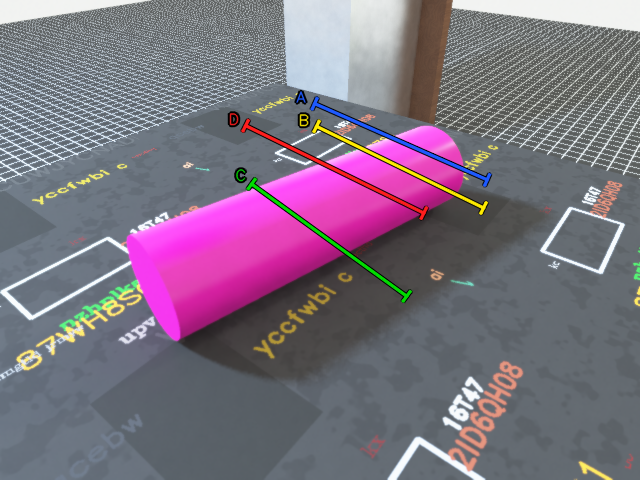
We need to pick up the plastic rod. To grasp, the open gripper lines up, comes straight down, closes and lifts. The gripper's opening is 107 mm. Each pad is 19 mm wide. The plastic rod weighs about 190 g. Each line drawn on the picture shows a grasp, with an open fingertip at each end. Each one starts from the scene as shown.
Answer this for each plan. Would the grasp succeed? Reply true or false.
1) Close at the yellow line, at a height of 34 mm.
false
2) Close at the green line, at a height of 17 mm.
true
